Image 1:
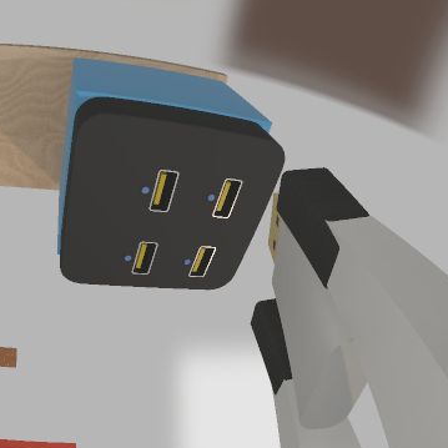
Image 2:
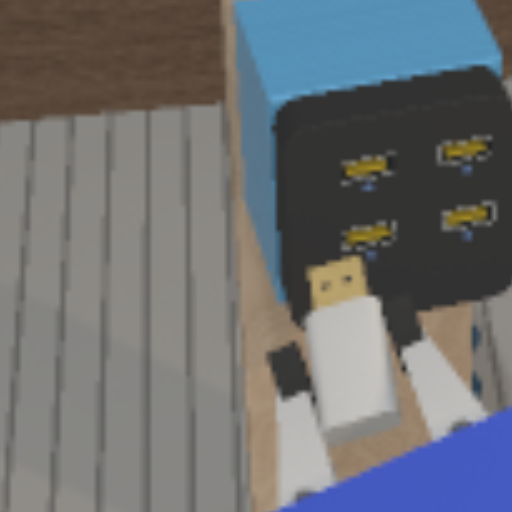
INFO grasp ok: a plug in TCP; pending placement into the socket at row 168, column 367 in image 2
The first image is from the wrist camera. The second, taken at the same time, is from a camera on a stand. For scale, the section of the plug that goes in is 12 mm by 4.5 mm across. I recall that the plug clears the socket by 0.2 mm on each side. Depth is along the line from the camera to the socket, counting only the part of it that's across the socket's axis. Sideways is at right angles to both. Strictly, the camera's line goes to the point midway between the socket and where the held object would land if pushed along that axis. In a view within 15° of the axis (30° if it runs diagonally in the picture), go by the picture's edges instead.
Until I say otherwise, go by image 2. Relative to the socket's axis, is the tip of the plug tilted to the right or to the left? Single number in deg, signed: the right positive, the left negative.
9

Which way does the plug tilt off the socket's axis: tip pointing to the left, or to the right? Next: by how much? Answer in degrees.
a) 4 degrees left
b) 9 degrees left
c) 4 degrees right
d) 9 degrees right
d

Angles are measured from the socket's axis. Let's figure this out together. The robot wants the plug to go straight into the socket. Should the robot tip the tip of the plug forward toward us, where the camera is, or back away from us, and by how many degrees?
Back away from us, 15 degrees.

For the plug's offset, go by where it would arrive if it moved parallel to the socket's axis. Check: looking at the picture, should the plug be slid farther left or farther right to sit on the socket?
Farther right

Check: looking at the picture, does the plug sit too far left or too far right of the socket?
Too far left

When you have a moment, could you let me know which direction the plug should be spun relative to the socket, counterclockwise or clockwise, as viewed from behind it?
Clockwise
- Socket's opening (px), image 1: [227, 199]
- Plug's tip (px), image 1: [280, 219]
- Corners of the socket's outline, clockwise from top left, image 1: [226, 179], [241, 181], [227, 217], [213, 215]
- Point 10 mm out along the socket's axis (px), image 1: [239, 219]
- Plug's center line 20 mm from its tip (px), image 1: [304, 277]
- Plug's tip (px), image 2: [335, 267]
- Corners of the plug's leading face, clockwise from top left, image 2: [308, 269], [358, 254], [363, 265], [313, 280]
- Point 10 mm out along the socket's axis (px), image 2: [377, 192]
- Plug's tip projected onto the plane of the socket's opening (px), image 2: [308, 192]
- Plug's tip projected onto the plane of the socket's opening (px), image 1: [231, 152]

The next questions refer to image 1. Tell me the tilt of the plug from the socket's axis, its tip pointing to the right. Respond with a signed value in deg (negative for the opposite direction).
7

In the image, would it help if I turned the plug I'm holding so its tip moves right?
No

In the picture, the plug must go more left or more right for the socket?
More left
